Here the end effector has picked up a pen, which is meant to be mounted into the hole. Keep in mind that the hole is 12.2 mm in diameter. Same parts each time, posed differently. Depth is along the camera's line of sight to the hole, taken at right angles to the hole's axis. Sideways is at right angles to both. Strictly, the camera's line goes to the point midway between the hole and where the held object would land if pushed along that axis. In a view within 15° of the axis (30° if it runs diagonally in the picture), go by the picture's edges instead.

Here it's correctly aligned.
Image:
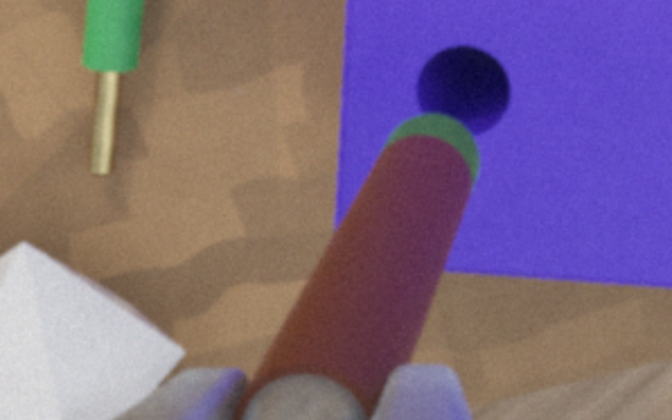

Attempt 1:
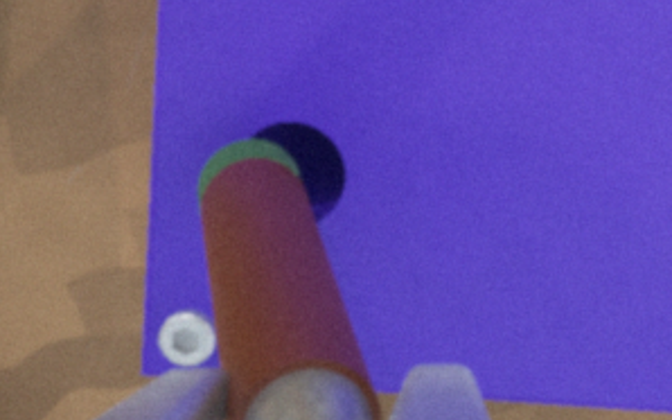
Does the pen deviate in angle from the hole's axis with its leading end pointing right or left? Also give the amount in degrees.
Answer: 17.7° left
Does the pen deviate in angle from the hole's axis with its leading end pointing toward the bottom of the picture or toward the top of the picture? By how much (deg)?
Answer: 0.2° up
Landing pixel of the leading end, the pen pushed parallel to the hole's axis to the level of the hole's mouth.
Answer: [252, 181]
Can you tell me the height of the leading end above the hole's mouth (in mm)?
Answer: 1.5

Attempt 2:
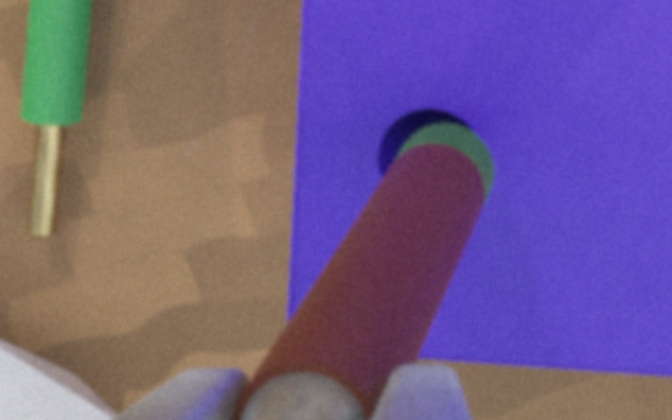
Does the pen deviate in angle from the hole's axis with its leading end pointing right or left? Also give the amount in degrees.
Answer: 1.8° right
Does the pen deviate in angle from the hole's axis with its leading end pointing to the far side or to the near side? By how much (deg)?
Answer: 0.4° to the far side
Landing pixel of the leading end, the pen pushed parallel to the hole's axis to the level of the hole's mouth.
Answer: [453, 153]
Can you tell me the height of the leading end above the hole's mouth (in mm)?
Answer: 5.5

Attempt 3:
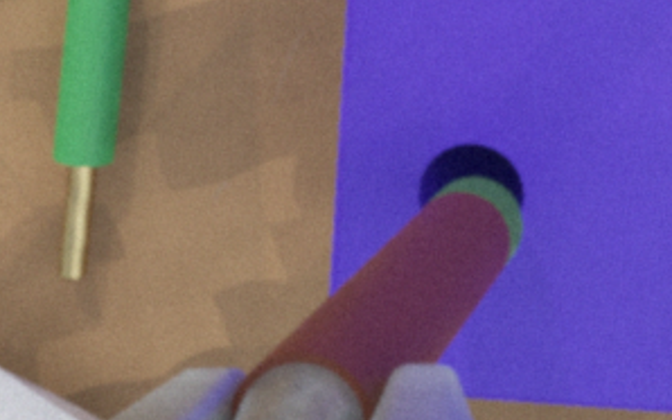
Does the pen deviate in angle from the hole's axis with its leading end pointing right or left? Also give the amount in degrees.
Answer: 5.9° right
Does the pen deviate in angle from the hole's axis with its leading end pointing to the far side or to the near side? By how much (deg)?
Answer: 2.9° to the far side
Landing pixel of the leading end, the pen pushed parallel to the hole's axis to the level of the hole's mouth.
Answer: [481, 210]
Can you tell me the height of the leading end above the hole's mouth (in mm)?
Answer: 5.1

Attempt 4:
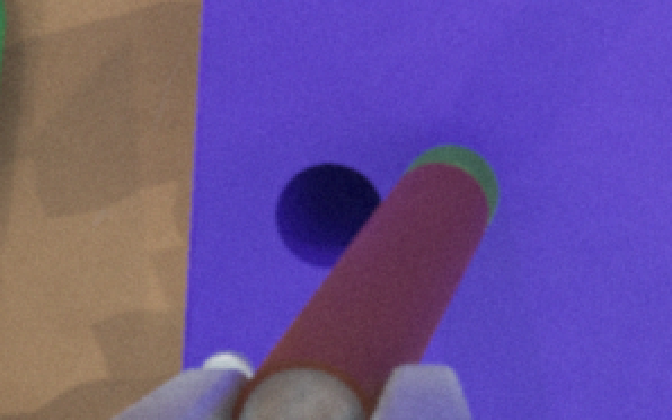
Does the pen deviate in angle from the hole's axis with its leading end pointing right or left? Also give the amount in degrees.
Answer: 2.2° right
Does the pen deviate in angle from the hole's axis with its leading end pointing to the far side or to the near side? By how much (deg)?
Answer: 1.5° to the near side
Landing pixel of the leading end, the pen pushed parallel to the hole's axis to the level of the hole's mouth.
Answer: [452, 189]
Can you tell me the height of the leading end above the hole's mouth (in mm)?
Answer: 0.4

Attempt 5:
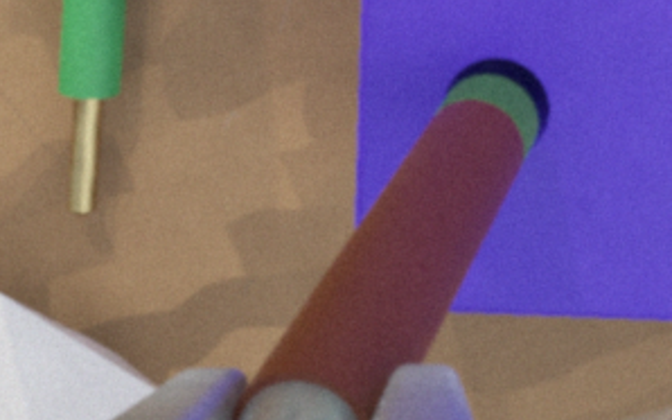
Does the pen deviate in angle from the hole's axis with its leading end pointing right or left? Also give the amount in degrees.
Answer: 6.0° right
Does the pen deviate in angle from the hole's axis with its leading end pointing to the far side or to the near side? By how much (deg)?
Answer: 6.7° to the near side
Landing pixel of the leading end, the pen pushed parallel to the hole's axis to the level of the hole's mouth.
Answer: [494, 108]
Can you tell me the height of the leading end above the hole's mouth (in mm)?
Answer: 4.0

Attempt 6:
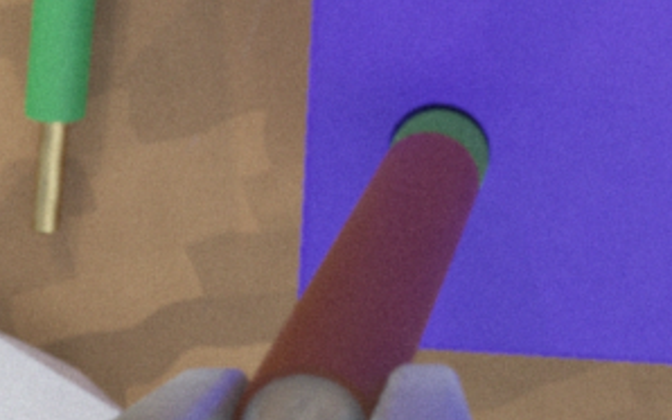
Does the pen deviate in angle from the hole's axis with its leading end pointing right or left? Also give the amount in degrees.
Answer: 1.6° right
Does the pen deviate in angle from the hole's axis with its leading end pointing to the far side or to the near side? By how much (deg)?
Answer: 1.0° to the near side
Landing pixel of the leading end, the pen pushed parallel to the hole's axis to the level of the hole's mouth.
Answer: [450, 132]
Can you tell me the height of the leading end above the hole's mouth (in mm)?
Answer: 8.7

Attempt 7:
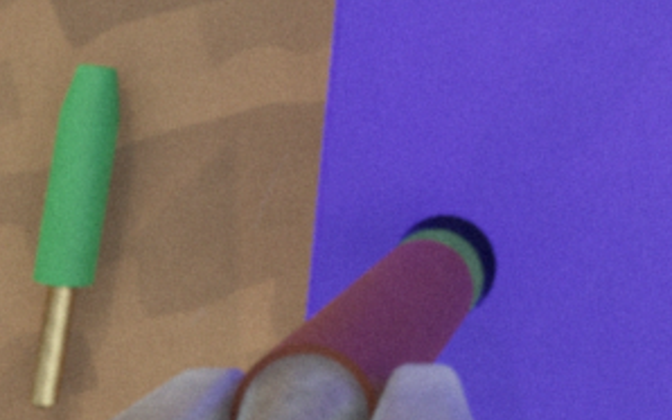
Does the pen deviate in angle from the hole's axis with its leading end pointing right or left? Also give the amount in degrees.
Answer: 0.0°
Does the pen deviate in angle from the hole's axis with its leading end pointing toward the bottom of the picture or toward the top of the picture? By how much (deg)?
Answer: 0.1° down
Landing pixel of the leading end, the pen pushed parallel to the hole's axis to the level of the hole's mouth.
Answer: [443, 267]
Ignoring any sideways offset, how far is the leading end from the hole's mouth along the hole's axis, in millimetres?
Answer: Can't tell exactly when looking along the axis: probably 1 to 22 mm. A side view would settle it.
